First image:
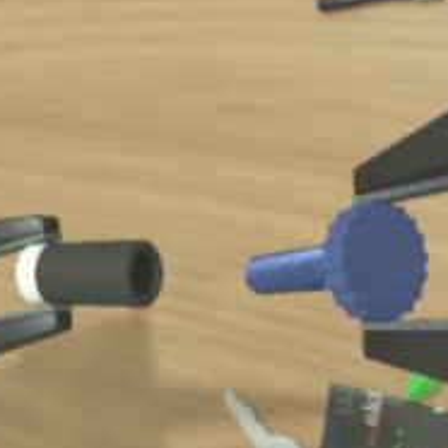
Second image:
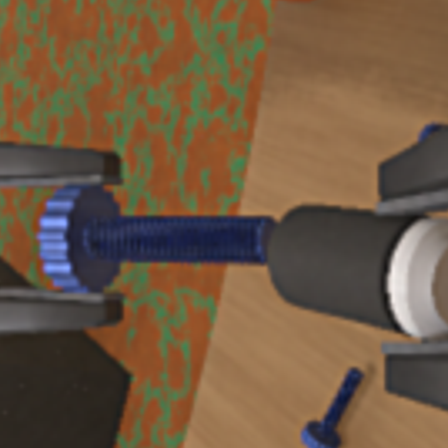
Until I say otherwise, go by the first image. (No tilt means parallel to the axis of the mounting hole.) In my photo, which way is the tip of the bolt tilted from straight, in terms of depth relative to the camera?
Away from the camera

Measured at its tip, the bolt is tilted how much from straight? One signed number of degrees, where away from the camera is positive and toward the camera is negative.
+30°

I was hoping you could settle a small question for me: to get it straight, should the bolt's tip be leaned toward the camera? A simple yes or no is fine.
Yes

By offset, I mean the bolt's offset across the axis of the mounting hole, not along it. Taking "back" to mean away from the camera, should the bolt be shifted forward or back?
forward

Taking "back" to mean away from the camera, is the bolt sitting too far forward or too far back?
too far back

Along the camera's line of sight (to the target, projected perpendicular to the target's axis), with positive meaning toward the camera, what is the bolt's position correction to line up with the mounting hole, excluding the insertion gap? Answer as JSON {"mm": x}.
{"mm": 6.5}

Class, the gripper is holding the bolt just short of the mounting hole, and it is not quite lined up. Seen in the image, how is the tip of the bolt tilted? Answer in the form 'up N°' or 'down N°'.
down 3°

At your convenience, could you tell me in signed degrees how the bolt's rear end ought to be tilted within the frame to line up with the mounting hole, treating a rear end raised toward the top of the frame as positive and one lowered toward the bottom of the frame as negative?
-3°

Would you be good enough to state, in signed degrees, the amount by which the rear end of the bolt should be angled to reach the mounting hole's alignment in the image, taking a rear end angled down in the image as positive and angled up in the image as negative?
+3°
